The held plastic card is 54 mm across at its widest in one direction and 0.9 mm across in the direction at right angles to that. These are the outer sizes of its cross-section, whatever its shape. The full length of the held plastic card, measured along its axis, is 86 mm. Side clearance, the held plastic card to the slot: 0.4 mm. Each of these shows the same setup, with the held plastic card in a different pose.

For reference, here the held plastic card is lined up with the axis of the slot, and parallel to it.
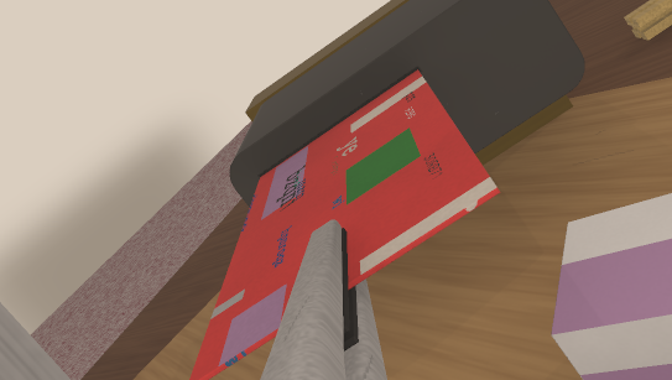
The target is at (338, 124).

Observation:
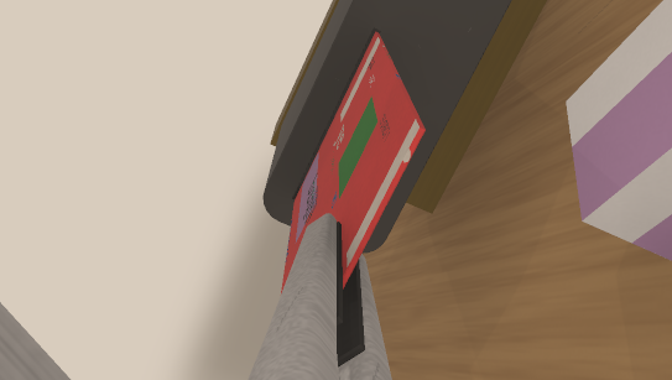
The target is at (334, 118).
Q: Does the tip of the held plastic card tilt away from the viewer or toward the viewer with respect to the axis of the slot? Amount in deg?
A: 0°

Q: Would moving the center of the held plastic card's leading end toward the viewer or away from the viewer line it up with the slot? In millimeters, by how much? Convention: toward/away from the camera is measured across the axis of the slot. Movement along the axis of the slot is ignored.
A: away, 0.1 mm

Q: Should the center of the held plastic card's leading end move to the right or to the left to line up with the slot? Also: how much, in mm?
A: left, 0.1 mm

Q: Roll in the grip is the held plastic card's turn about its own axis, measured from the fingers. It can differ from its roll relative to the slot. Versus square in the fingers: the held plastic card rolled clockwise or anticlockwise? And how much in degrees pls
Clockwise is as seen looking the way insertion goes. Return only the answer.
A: anticlockwise, 30°

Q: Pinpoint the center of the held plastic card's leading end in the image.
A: (335, 119)

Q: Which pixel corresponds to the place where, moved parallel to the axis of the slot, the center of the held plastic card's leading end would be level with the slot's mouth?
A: (335, 117)

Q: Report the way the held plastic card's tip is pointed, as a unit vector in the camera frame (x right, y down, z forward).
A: [-0.01, -0.23, 0.97]

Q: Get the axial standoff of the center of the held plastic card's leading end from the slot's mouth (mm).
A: 1.2 mm

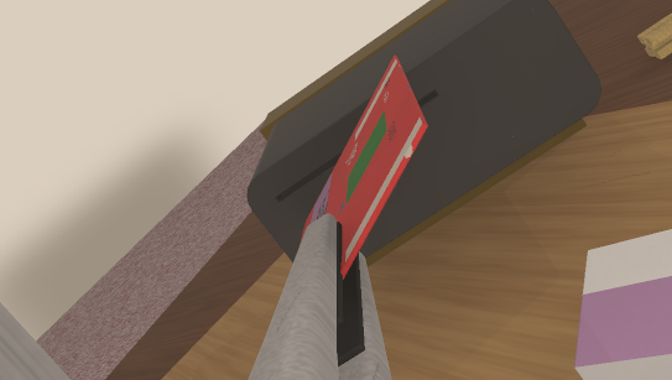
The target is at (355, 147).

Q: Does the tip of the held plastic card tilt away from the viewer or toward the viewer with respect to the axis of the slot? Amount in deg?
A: away, 3°

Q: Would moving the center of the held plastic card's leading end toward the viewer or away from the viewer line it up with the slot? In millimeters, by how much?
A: away, 2.3 mm

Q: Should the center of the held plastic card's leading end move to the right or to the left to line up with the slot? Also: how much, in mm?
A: right, 1.4 mm

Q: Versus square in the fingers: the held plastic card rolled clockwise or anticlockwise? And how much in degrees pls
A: anticlockwise, 28°

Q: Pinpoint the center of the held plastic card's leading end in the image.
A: (350, 140)

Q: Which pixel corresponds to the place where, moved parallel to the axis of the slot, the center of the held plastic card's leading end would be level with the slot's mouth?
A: (350, 139)

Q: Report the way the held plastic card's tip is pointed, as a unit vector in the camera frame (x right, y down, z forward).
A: [0.04, -0.15, 0.99]

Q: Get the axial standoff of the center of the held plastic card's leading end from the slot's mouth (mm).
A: 0.8 mm

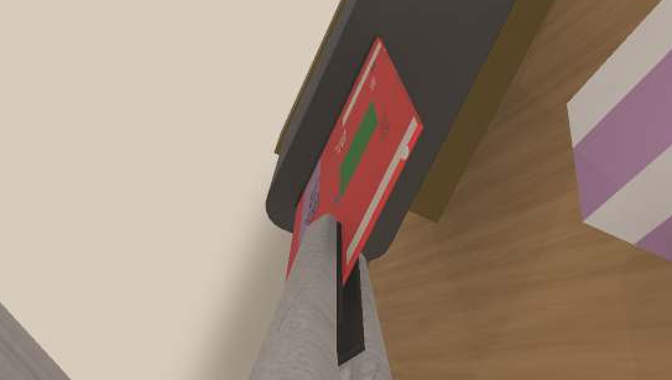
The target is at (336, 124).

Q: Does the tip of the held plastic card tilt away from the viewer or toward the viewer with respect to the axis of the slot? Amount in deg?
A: 0°

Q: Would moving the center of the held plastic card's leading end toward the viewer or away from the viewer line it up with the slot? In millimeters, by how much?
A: away, 0.2 mm

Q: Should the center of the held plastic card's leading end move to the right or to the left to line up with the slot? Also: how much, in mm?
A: left, 0.2 mm

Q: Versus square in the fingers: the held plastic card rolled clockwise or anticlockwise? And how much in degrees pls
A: anticlockwise, 30°

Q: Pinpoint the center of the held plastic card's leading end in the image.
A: (337, 124)

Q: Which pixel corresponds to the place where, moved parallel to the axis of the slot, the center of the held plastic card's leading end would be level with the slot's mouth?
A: (337, 123)

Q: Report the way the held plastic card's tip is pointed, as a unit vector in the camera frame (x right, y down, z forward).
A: [0.00, -0.21, 0.98]

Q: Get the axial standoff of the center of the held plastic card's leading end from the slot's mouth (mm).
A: 0.6 mm

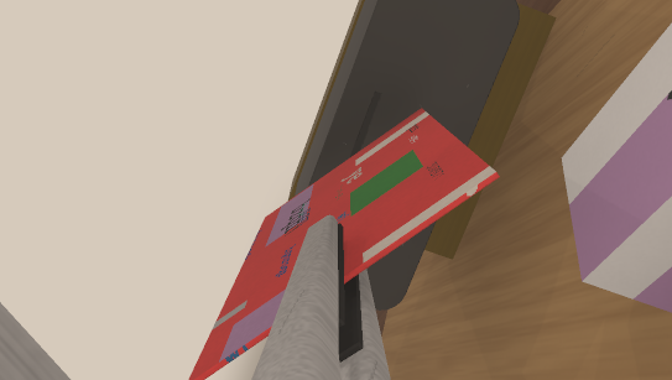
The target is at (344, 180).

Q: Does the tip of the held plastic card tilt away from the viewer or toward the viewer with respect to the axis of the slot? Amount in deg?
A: away, 7°

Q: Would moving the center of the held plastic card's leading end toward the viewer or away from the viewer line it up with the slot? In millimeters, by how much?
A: away, 6.2 mm

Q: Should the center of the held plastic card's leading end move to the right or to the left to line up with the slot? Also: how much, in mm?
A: right, 0.3 mm

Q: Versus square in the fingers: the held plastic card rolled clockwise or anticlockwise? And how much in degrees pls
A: 0°

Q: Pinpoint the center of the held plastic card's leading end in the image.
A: (343, 164)

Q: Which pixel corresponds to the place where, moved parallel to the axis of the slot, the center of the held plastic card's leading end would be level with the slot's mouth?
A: (343, 160)

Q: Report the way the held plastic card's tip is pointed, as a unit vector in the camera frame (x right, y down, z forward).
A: [0.01, -0.06, 1.00]

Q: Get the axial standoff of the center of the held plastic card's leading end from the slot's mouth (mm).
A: 3.7 mm

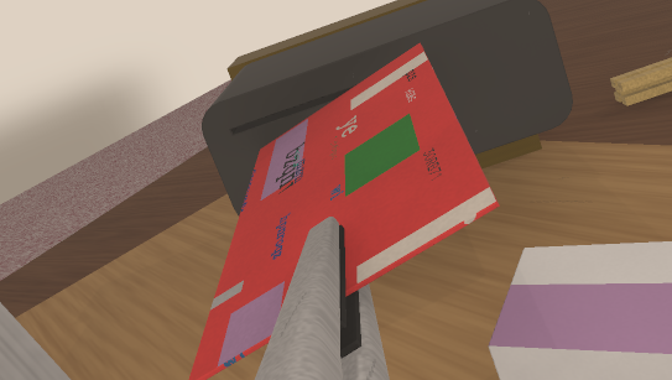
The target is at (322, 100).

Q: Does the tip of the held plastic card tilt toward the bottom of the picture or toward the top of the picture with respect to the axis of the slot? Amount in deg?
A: up, 6°

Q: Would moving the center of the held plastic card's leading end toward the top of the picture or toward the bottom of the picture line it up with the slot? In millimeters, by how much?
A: down, 1.1 mm

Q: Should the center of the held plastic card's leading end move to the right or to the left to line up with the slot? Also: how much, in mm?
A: left, 4.4 mm

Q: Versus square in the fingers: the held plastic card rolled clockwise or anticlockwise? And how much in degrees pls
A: 0°

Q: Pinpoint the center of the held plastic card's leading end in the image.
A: (338, 98)

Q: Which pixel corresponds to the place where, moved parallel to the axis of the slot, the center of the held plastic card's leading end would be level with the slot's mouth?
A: (338, 96)

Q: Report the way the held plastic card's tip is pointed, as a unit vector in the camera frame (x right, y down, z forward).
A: [0.01, -0.31, 0.95]

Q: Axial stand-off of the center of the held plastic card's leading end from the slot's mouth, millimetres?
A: Can't tell exactly when looking along the axis: about 0 to 10 mm. A look from the side would help.

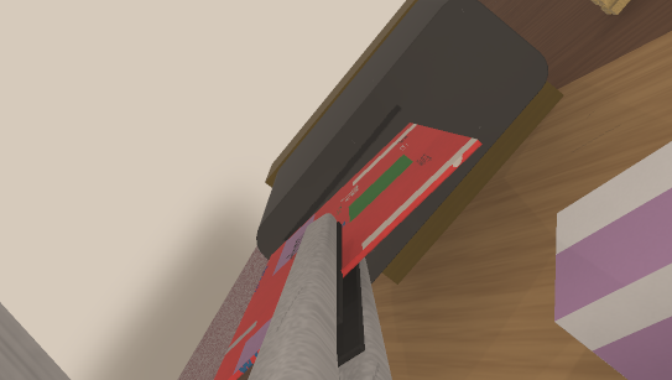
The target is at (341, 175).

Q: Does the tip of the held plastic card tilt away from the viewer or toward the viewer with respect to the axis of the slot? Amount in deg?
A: away, 11°

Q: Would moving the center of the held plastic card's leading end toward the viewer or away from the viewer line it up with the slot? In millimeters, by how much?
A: away, 0.1 mm

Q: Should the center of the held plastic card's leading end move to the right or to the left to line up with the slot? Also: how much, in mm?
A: left, 0.1 mm

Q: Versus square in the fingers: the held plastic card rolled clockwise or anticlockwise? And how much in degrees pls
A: anticlockwise, 7°

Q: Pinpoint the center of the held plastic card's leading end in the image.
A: (341, 189)

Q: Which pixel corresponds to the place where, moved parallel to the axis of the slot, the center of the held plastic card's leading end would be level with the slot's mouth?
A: (341, 175)

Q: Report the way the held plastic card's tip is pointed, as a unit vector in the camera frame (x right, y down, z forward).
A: [0.00, 0.04, 1.00]

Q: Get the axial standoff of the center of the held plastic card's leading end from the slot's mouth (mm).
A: 13.7 mm

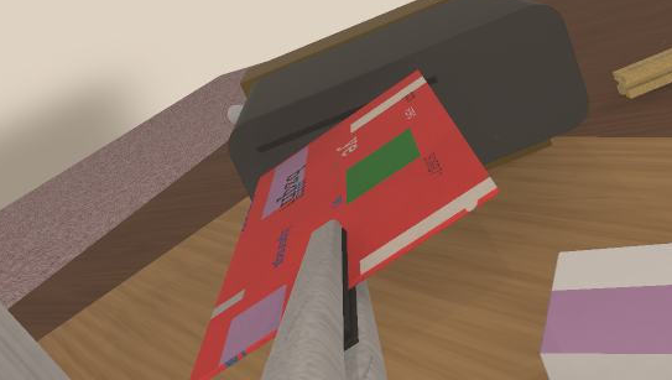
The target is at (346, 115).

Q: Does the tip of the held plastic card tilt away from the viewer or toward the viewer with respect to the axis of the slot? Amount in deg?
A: away, 1°

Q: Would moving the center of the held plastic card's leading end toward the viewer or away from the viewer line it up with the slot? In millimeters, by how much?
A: toward, 1.5 mm

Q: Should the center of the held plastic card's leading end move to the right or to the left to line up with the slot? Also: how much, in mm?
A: right, 2.8 mm

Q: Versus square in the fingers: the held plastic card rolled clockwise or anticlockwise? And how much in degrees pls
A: 0°

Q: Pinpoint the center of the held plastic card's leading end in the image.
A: (338, 125)

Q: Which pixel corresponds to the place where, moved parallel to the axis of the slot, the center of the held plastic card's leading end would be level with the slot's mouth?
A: (338, 122)

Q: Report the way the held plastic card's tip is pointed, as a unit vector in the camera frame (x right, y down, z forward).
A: [0.00, -0.21, 0.98]

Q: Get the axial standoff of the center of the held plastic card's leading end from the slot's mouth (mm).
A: 3.6 mm
